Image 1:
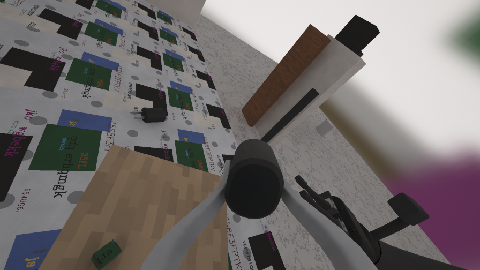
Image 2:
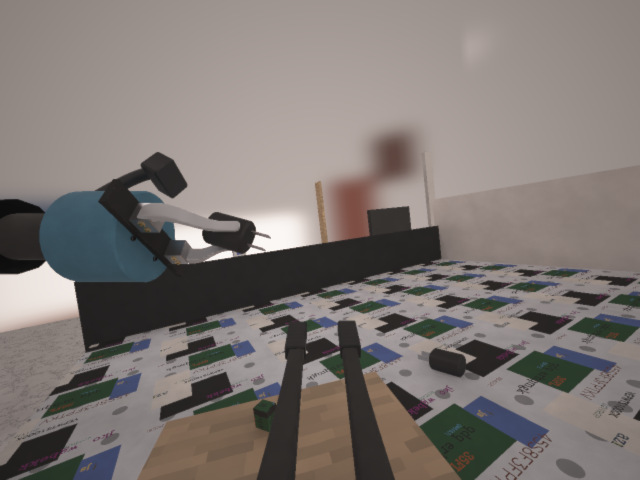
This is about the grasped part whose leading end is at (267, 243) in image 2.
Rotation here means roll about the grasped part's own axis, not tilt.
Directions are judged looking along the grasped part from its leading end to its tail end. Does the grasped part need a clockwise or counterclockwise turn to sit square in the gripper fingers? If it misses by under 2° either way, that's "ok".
Clockwise

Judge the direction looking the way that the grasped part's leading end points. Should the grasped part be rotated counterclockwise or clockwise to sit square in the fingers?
Counterclockwise

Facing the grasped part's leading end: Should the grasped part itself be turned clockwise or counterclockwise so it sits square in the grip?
Clockwise

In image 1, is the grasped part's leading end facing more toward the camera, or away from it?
Away

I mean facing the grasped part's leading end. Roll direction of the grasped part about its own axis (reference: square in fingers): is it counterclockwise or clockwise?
Counterclockwise
